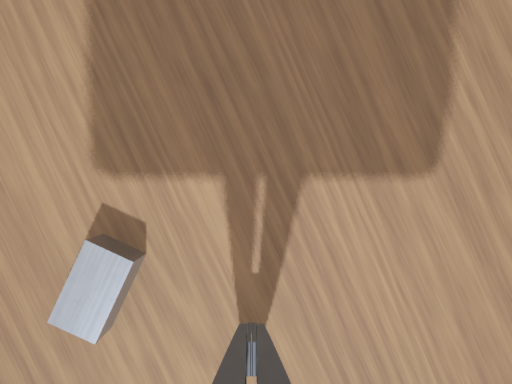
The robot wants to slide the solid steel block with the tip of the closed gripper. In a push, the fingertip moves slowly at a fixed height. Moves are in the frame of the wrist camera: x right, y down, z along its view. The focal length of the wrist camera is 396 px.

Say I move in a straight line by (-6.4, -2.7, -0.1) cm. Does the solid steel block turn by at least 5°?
Yes.
